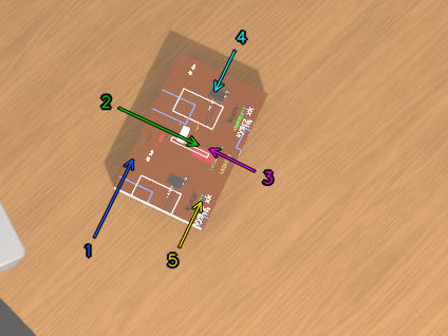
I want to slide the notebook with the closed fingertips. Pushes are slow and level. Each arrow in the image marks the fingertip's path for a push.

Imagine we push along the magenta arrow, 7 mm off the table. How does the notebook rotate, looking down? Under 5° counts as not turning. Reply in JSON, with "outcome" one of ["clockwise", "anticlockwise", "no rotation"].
{"outcome": "no rotation"}

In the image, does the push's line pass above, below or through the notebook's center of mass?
Through it

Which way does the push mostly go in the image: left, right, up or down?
left
